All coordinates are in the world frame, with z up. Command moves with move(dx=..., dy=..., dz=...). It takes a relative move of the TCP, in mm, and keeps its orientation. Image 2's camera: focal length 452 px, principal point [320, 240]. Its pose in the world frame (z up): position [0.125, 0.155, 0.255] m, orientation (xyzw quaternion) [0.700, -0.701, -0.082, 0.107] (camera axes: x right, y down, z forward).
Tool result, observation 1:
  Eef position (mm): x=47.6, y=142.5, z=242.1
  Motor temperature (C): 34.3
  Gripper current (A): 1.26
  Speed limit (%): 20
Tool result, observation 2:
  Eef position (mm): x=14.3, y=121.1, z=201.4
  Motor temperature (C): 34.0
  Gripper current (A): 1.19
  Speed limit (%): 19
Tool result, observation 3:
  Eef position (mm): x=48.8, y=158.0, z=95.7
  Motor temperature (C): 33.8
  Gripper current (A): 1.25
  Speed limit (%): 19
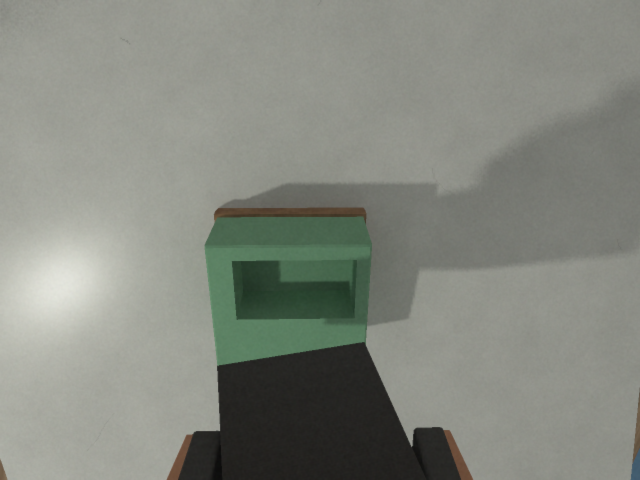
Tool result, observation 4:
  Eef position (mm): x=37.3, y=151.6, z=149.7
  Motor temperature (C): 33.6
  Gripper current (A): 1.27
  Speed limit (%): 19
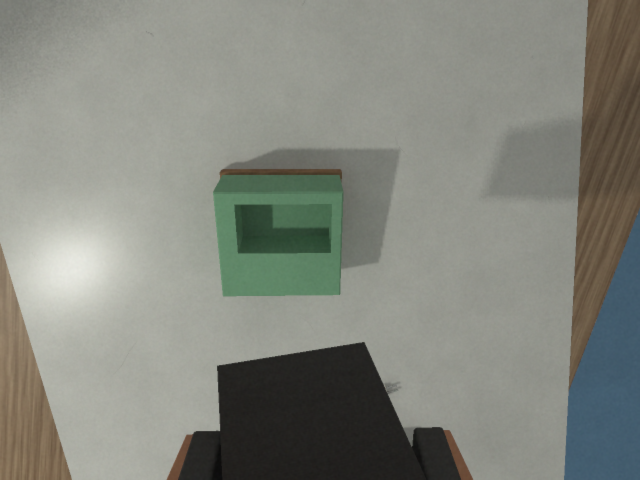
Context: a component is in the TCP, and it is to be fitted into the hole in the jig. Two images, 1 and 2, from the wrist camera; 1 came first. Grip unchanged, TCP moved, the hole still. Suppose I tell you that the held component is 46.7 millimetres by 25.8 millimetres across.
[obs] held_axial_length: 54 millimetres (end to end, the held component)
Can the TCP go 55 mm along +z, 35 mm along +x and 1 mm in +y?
move(dx=35.0, dy=1.0, dz=55.0)
